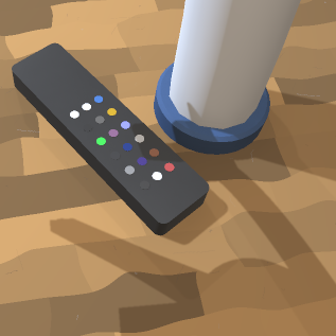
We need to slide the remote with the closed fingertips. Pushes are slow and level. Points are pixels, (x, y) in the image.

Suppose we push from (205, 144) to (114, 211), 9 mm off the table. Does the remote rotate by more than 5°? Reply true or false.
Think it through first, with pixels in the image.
In the image, it goes mostly left.
The center of mass is at (102, 130).
The push's line passes below the center of mass.
Pushing left, below the center of mass, turns it clockwise.
Answer: true
